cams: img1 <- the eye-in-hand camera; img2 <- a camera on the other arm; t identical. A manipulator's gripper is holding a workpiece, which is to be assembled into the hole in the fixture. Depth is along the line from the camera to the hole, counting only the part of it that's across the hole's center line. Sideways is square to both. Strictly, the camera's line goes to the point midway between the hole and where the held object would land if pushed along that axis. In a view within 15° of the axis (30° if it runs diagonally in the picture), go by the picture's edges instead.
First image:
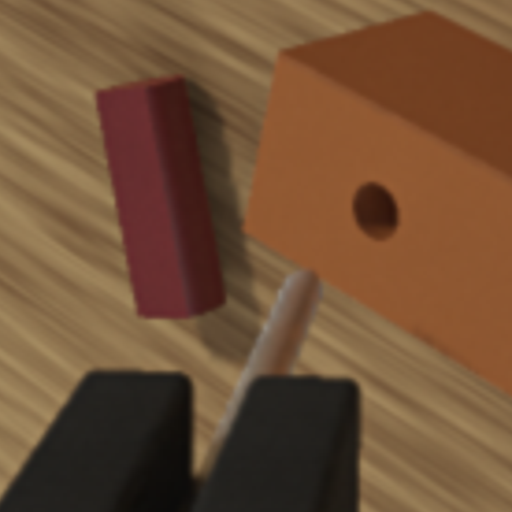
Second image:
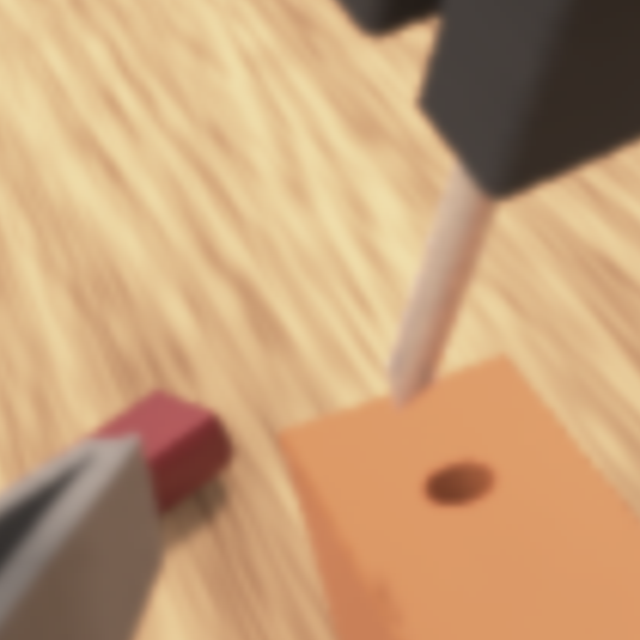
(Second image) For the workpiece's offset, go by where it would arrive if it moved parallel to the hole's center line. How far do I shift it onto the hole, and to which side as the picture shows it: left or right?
4.0 mm to the right
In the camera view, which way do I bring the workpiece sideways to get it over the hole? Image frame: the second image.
To the right
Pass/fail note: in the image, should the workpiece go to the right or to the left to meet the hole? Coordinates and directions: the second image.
To the right
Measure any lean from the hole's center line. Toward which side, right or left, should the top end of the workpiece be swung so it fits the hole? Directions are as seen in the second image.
left
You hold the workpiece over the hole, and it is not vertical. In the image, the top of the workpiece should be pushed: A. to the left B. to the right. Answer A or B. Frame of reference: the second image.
A
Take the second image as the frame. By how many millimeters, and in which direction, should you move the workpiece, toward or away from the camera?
1.6 mm away from the camera
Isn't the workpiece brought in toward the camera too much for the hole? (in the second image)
Yes
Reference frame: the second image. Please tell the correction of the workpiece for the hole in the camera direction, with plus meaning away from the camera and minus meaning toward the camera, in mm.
+1.6 mm
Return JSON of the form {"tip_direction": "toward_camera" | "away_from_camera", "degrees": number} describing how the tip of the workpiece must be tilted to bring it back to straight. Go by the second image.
{"tip_direction": "toward_camera", "degrees": 30}
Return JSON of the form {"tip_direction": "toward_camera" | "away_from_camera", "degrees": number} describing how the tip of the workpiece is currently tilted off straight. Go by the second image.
{"tip_direction": "away_from_camera", "degrees": 30}
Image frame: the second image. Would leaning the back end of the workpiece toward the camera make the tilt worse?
Yes
